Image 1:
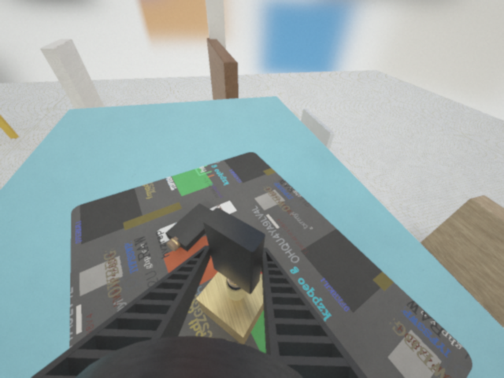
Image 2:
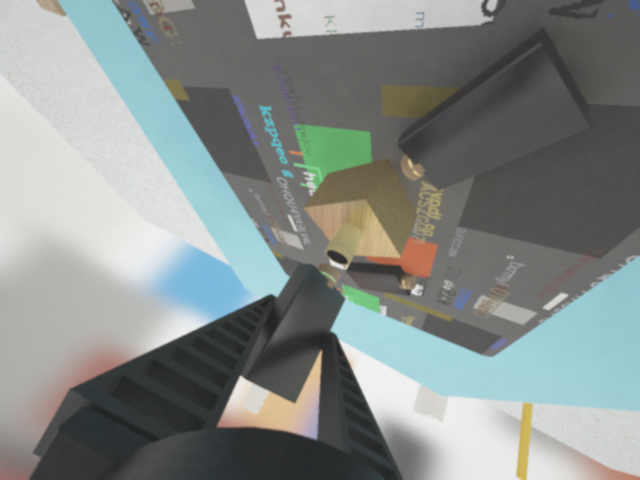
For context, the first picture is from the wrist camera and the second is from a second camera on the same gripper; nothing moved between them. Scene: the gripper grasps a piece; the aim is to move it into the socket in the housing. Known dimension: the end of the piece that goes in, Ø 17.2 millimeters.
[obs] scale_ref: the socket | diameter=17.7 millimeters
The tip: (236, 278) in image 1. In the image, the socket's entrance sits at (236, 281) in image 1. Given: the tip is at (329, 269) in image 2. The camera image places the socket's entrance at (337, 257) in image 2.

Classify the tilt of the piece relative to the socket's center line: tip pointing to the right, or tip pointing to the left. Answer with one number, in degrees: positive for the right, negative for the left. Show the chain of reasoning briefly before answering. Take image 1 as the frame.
Tip at (236, 278)
50 mm back along its center line: (234, 251)
If it were straight, that would be at (235, 251)
The difference has a component of 0.2 px to the left
At about 1.3 px/mm, that's 0.2 / 1.3 = 0.2 mm
Its tail end leans asin(0.2 / 50) = 0° that way
So: 0

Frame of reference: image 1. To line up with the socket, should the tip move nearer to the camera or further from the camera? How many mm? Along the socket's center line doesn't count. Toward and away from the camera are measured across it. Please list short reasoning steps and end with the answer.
Image 1: tip at (236, 278), socket at (236, 281)
Image 2: tip at (329, 269), socket at (337, 257)
Let g be the gap along the axis, d the offset away from image 1's camera, and s the offset to the right in image 1
s ≈ 0.6 mm
In image 1 it looks 2.4 mm out along the axis: 0.37 g + 0.93 d = 2.4
In image 2 it looks 10.4 mm out along the axis: 0.9 g + 0.43 d - 0.01 s = 10.4
Solving: g = 12.8 mm, d = -2.5 mm
So: 2.5 mm further

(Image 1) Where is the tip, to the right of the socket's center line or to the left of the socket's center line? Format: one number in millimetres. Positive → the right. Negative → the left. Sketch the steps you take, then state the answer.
Tip at (236, 278), socket at (236, 281)
Gap along the axis ≈ 12.7 mm
Pushed straight in, it lands at (236, 283)
Its miss has a component of 0.6 px to the right
Scale that way ≈ 1.02 px/mm
Offset = 0.6 / 1.02 = 0.6 mm
So: 0.6
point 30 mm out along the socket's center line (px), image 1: (235, 267)
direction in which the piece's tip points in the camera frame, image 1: [-0.04, 0.72, 0.69]
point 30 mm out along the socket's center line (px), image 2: (318, 292)
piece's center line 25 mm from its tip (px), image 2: (312, 300)
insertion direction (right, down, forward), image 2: [0.45, -0.76, 0.46]
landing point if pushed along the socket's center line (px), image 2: (337, 255)

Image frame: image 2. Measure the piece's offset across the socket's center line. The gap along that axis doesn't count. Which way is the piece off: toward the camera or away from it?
Toward the camera, 2.5 mm.
